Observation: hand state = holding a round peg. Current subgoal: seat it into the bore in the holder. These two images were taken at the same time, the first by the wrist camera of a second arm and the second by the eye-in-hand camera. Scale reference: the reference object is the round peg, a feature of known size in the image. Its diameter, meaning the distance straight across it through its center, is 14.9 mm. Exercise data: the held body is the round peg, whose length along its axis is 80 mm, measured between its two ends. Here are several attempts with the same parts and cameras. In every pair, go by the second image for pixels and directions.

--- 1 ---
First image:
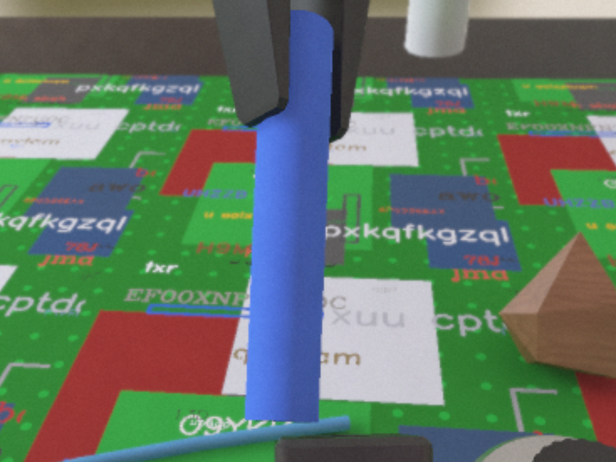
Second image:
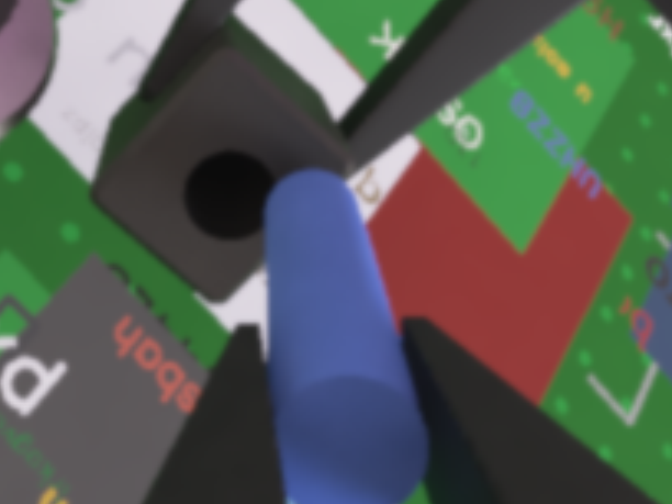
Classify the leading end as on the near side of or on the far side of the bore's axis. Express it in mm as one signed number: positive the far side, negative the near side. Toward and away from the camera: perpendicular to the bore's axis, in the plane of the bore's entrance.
4.9
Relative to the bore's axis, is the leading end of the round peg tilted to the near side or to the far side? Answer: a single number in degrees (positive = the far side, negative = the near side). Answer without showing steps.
2.6
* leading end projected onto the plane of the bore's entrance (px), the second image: (310, 208)

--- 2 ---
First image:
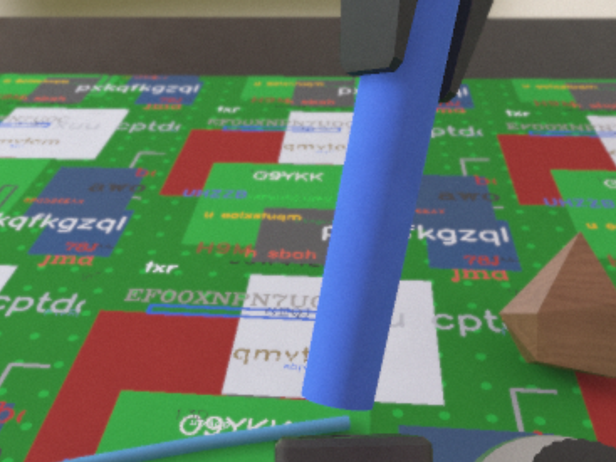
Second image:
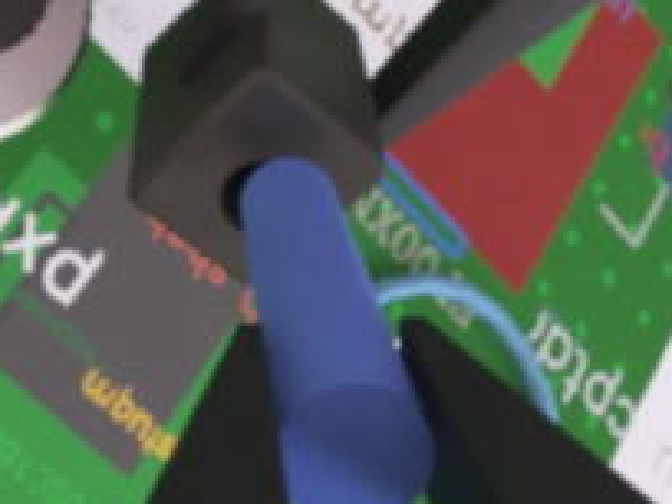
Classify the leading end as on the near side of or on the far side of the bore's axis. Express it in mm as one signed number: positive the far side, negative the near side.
-4.0
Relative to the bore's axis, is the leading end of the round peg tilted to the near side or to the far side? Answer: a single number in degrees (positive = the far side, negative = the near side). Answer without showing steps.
18.0
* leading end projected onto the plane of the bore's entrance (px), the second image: (286, 177)

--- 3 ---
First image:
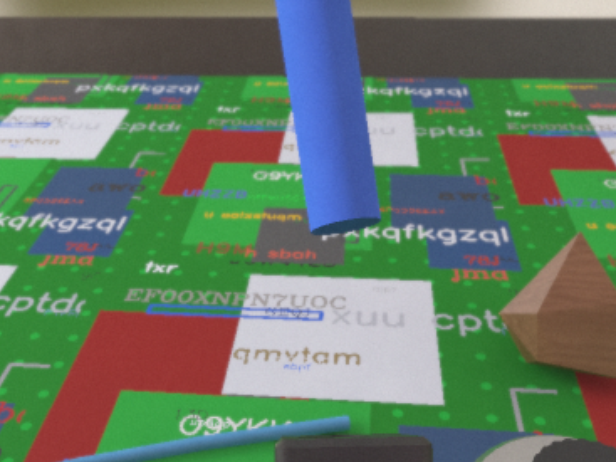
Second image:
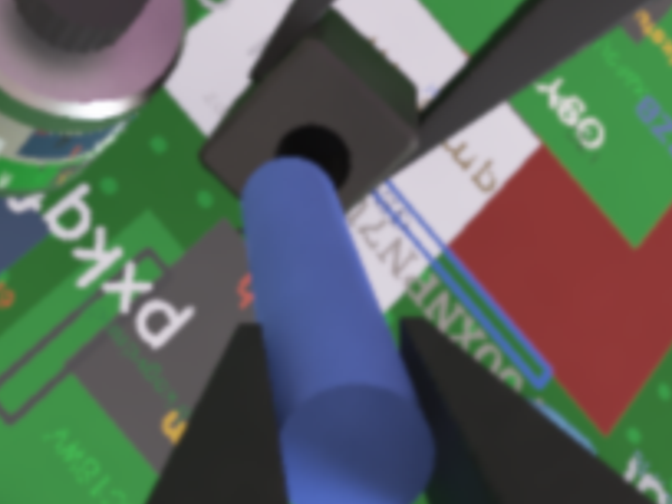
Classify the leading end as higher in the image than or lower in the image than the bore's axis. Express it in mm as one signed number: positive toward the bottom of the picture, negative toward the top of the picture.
-4.8
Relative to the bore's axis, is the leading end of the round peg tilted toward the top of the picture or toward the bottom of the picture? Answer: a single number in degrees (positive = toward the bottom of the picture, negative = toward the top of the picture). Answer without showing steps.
-0.3
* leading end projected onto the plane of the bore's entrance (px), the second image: (311, 138)

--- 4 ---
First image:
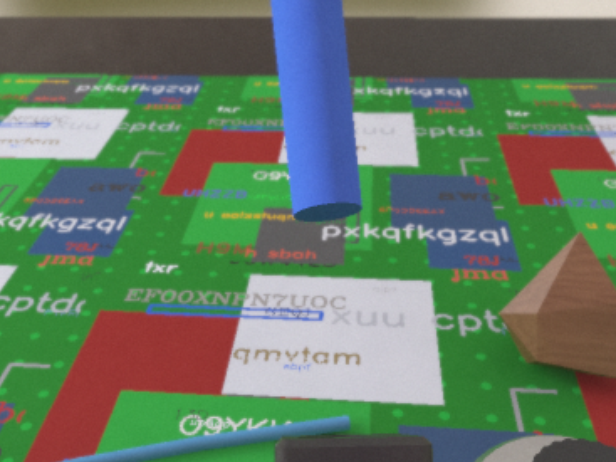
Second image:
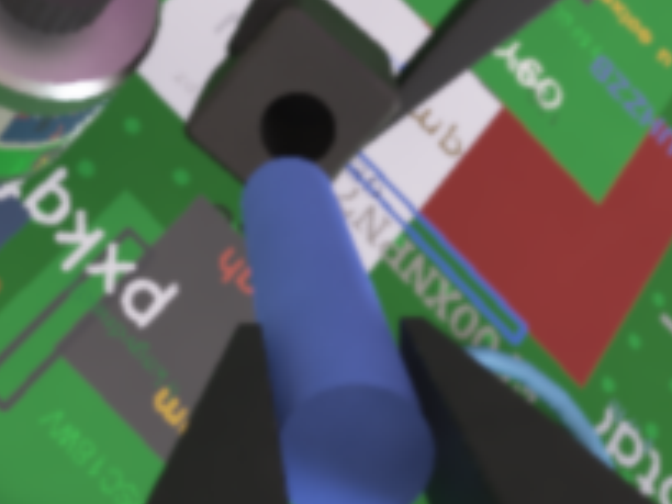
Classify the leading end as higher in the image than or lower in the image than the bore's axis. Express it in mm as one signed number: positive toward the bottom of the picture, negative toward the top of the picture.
0.0
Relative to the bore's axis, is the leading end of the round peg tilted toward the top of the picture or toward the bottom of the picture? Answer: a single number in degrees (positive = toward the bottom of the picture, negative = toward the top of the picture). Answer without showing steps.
0.4
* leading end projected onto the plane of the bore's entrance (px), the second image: (297, 129)
